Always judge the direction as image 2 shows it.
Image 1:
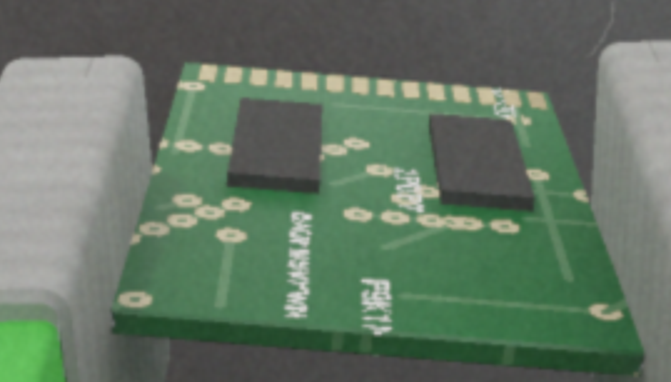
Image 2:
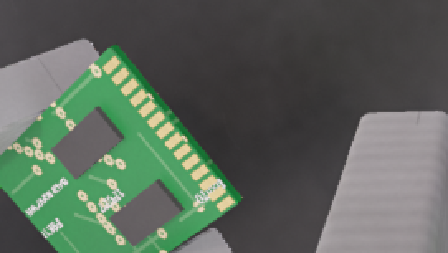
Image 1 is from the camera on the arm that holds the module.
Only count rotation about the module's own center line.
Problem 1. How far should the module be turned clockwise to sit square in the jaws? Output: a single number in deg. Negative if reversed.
7
